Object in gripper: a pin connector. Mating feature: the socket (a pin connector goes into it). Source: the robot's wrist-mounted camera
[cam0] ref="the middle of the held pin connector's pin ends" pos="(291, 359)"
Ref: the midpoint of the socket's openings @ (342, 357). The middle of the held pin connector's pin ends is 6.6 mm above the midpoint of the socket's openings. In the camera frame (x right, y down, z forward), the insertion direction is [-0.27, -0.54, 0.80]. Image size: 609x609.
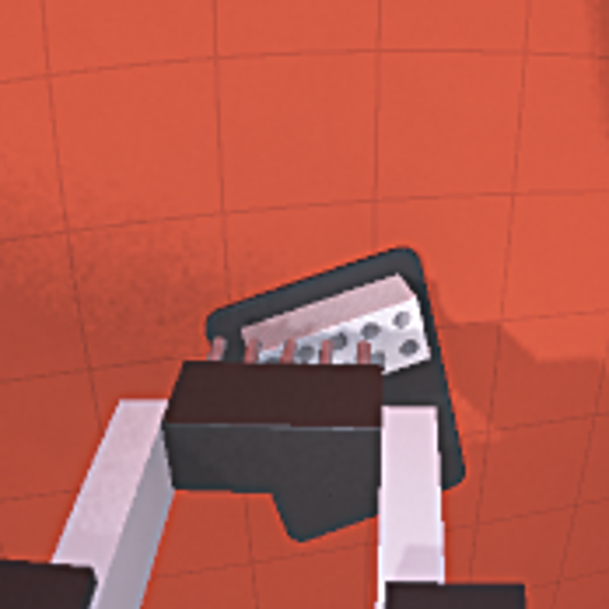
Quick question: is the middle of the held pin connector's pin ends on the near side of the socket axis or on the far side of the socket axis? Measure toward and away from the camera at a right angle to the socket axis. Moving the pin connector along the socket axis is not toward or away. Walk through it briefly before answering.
Leading end at (291, 359), socket at (342, 357)
Gap along the axis ≈ 6.6 mm
Pushed straight in, it lands at (286, 346)
Its miss has a component of 33.4 px to the near side
Scale that way ≈ 3.71 px/mm
Offset = 33.4 / 3.71 = 9.0 mm
So: near side
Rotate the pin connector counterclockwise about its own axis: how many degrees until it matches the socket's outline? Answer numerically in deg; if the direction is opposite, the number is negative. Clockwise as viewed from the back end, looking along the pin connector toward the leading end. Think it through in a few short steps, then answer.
Across its leading end, its midline runs from (214, 358) to (370, 361)
Matched to the socket, that would run from (218, 373) to (368, 345)
So it's rolled about 14° clockwise
So: 14
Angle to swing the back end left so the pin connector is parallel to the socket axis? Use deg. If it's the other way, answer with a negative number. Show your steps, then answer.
Leading end at (291, 359)
30 mm back along its center line: (275, 446)
If it were straight, that would be at (320, 434)
The difference has a component of 46.8 px left
At about 5.21 px/mm, that's 46.8 / 5.21 = 9.0 mm
Its back end leans asin(9.0 / 30) = 17° that way, so its leading end points right
So: -17
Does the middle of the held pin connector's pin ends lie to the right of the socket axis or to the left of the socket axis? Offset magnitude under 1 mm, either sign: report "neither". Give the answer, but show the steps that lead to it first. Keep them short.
Leading end at (291, 359), socket at (342, 357)
Gap along the axis ≈ 6.6 mm
Pushed straight in, it lands at (286, 346)
Its miss has a component of 46.9 px left
Scale that way ≈ 4.33 px/mm
Offset = 46.9 / 4.33 = 10.8 mm
So: left
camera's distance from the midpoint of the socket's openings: 19.0 cm
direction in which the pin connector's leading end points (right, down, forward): [0.02, -0.61, 0.79]
